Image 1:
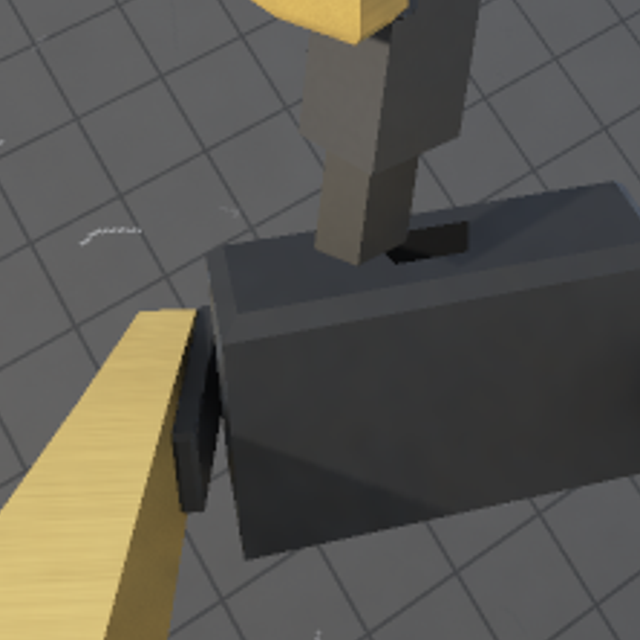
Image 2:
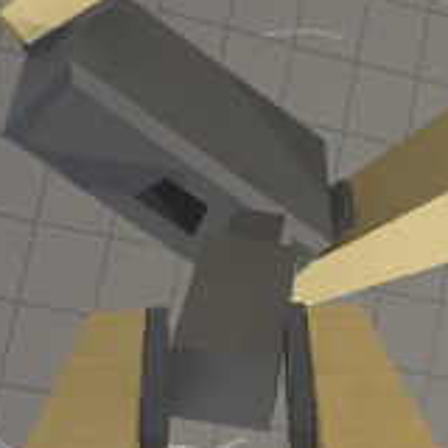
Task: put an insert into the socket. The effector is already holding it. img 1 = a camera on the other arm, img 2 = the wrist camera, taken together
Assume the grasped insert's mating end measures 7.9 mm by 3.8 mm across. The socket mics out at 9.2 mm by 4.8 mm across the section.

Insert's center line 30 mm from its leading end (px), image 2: [222, 380]
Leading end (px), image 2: [259, 225]
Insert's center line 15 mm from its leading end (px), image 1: [387, 78]
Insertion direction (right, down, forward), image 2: [0.01, -0.44, 0.90]
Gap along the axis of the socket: 6.1 mm
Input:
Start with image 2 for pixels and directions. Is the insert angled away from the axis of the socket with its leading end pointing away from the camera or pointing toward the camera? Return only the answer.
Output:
Away
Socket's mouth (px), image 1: [425, 243]
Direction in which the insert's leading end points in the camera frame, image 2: [0.12, -0.33, 0.94]
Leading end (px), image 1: [365, 244]
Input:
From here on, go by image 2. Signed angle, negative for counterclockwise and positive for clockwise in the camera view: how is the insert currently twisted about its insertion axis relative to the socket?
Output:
-35°
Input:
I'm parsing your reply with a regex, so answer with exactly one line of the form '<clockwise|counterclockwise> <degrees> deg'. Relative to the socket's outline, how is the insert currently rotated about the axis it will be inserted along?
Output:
counterclockwise 35 deg
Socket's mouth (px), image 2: [175, 204]
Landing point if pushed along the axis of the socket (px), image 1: [368, 306]
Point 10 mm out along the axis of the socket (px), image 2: [170, 256]
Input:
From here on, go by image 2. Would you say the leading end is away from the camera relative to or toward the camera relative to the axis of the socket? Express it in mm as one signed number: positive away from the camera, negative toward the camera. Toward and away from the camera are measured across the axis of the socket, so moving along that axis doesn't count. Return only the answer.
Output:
-2.1
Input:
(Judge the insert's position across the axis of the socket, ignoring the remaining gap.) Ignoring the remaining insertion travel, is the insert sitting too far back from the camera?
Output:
No.
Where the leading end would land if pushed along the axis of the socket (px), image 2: [259, 194]
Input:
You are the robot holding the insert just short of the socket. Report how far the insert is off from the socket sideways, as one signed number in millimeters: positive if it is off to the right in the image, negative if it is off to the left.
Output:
+10.0 mm
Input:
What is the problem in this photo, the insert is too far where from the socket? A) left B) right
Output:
B
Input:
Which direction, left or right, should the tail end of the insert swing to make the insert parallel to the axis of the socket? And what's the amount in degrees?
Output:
Right, 7°
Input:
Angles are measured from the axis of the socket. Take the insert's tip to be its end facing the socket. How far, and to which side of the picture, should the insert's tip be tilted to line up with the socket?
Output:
7° to the left
